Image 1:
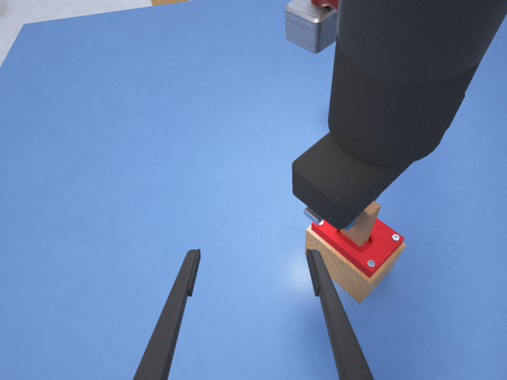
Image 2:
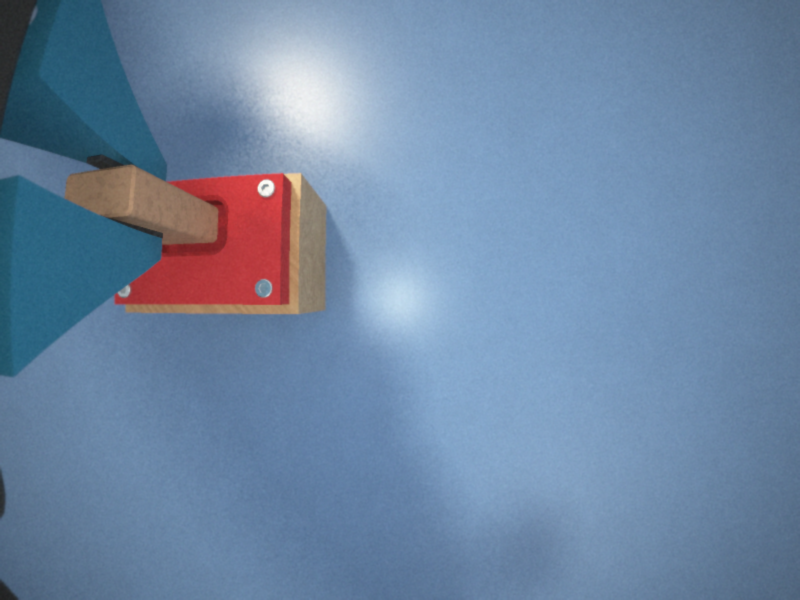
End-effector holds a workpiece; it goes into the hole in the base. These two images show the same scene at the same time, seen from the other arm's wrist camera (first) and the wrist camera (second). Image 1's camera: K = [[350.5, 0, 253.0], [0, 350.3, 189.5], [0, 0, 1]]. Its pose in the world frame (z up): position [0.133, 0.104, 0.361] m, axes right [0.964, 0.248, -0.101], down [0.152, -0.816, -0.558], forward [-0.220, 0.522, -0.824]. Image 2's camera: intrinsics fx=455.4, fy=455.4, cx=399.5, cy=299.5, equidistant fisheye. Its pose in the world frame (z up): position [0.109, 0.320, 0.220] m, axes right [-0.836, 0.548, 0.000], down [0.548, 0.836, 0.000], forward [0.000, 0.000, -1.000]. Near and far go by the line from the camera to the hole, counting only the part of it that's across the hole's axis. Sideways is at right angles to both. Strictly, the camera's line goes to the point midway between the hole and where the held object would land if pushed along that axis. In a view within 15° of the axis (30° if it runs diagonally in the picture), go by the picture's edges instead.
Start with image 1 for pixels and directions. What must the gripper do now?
It's lined up and straight, so guide it straight in.

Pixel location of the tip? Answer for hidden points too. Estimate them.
(354, 234)

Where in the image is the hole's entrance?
(354, 235)

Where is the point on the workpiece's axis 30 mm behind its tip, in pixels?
(358, 218)

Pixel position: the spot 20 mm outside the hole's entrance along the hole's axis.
(358, 224)

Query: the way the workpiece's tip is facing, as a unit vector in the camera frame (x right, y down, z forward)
[0.10, 0.56, 0.82]

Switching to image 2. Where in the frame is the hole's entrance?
(186, 226)

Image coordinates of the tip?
(188, 226)

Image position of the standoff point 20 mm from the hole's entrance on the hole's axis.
(159, 216)

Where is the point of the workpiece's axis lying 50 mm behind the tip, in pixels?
(107, 197)

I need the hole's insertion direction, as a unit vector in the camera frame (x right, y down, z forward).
[0.00, 0.00, 1.00]

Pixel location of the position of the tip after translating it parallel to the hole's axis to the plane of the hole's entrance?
(189, 226)

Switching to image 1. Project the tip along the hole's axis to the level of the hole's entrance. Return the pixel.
(353, 234)
